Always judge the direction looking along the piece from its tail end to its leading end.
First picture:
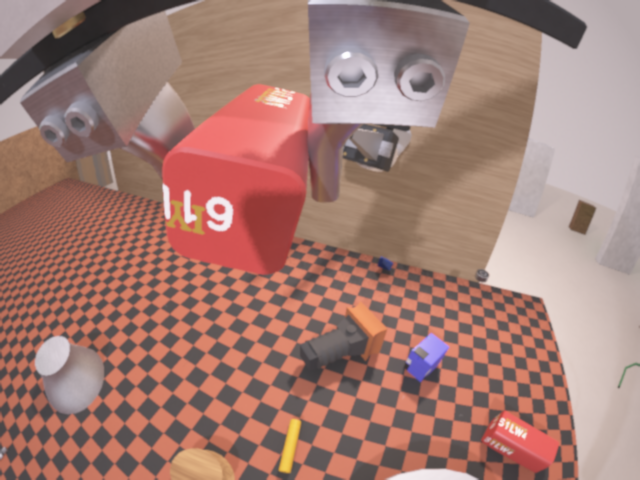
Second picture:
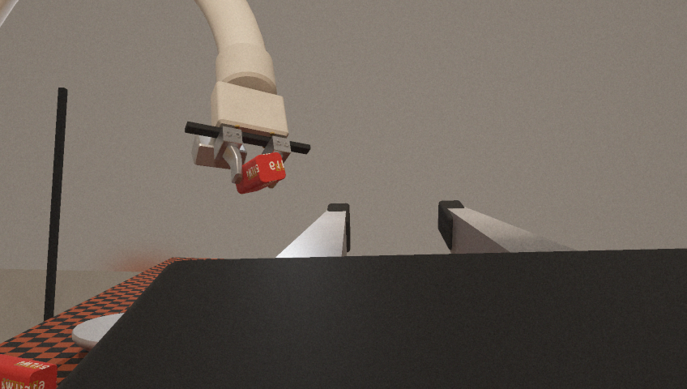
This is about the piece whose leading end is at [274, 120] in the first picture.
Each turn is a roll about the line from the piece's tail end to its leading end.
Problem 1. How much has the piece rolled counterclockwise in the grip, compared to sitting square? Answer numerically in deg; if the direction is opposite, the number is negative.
-18

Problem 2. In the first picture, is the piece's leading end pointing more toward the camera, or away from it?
Away
